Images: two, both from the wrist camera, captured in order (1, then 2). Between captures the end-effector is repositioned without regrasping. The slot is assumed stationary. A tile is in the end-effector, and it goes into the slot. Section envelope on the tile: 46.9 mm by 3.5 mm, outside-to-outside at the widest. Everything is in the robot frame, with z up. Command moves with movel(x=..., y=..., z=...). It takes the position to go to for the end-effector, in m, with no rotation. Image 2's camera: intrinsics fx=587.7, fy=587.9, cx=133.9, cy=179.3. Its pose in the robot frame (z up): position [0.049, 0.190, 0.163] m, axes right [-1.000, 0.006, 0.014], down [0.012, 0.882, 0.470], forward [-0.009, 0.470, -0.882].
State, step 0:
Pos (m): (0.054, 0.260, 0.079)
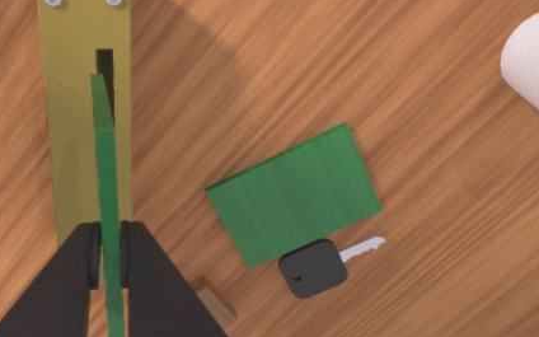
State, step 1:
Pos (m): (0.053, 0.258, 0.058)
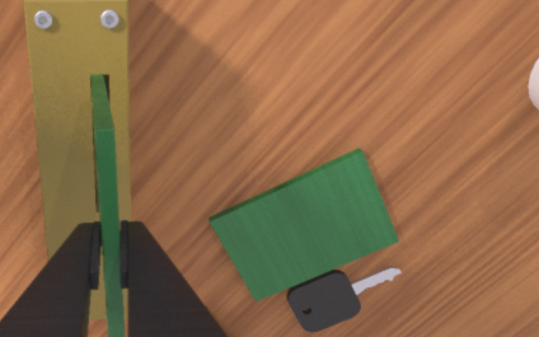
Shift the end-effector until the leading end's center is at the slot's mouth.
movel(x=0.053, y=0.263, z=0.043)
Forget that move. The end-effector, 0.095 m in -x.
movel(x=-0.042, y=0.258, z=0.058)
